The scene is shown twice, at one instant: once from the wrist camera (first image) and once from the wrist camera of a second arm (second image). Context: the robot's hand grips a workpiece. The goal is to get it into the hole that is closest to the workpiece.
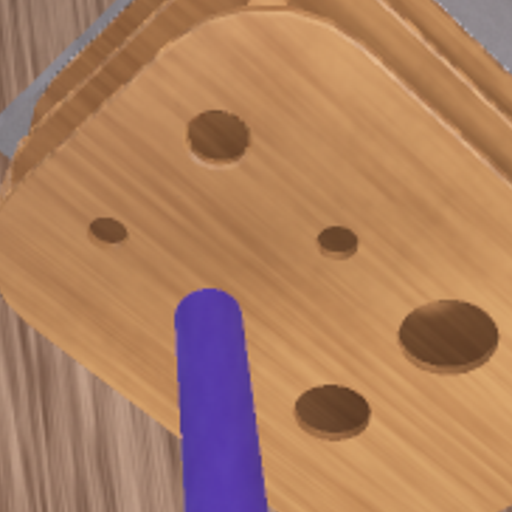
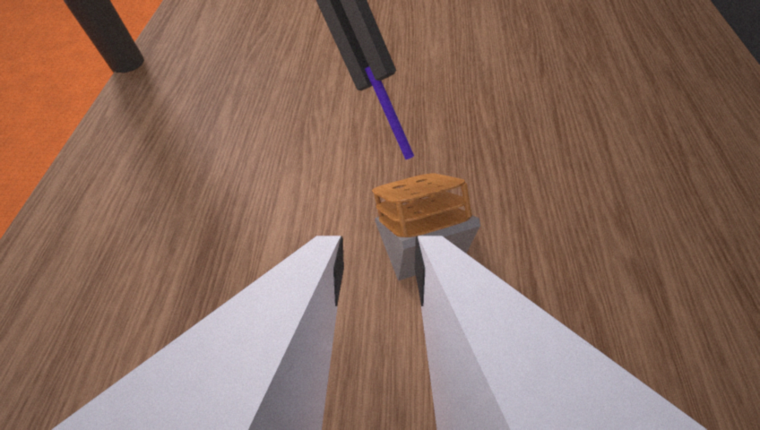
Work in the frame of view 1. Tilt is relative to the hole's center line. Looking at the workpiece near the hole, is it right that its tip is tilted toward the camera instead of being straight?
No
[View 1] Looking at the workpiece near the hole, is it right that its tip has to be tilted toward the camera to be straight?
Yes
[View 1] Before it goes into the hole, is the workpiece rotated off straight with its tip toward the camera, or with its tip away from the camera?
It's rotated with its tip away from the camera.
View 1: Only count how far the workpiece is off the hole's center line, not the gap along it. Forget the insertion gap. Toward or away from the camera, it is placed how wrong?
Too far away from the camera
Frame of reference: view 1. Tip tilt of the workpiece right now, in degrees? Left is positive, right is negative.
+8°
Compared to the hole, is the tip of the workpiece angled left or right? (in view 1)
Left.
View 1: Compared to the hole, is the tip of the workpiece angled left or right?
Left.
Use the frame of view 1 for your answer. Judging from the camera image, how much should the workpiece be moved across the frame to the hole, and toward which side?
3 mm toward the left
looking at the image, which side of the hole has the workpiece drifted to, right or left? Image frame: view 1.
right
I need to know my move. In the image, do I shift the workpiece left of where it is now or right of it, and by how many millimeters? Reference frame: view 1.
Left of it, 3 mm
